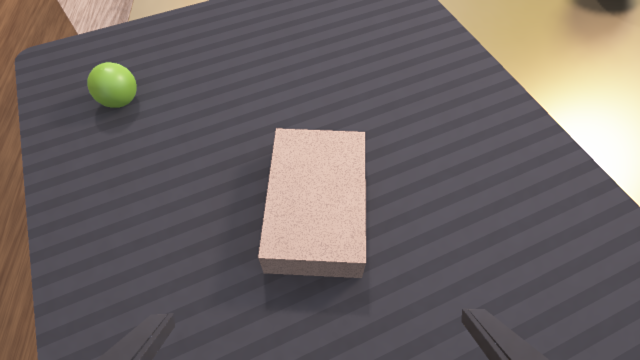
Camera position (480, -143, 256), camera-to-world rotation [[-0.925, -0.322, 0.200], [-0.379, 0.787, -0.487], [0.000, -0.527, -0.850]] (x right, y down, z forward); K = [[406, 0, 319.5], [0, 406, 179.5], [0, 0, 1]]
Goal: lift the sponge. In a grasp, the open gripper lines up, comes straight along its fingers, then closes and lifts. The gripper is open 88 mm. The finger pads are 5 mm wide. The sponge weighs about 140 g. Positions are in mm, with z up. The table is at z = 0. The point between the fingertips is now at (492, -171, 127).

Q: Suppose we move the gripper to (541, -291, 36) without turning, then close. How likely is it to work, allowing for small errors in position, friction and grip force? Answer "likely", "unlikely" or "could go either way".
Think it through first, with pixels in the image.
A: Open fingertips: (253, 150) and (385, 149)
Their height above the table: 36 mm
Way in: clear.
Between the pads: nothing. They close 9 mm short of it.
Answer: unlikely

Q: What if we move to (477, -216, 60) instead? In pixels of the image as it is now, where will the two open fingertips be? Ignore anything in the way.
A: (293, 276) and (471, 273)

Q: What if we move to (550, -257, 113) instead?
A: (181, 103) and (368, 100)

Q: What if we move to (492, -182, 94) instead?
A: (216, 312) and (442, 308)

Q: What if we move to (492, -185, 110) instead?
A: (212, 292) and (455, 288)

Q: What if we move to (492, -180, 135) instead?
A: (183, 284) and (475, 279)
